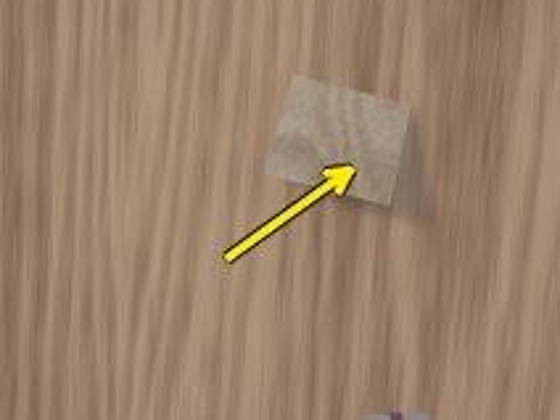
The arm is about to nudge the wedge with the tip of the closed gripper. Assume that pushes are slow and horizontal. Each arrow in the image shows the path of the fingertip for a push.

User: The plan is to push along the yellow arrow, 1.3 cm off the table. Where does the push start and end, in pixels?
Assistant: From (228, 257) to (349, 169)

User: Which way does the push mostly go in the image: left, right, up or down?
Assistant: right

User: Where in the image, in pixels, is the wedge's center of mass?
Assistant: (336, 151)

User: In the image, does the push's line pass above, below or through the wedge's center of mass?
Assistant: Below it

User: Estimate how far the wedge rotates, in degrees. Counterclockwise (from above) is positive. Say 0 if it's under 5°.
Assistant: 15
